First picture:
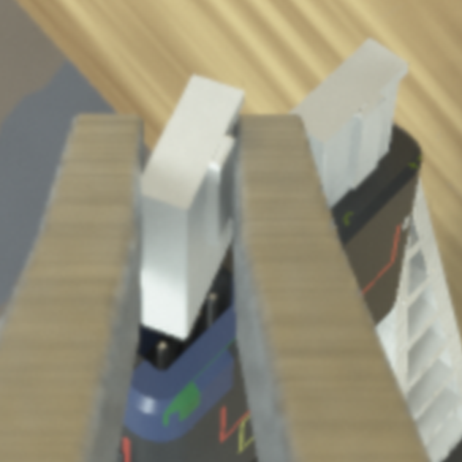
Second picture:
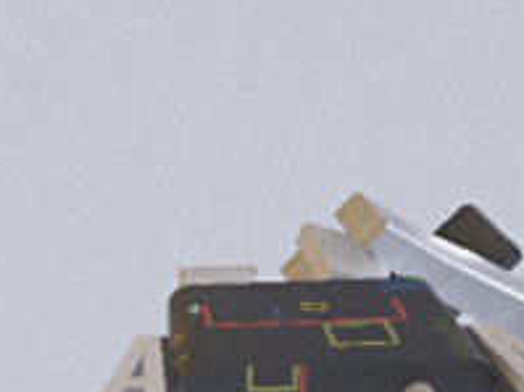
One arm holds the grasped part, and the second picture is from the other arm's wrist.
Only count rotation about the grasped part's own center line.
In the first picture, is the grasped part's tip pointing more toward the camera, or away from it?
Away

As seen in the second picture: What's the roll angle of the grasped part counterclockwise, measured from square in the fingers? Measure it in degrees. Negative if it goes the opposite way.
22
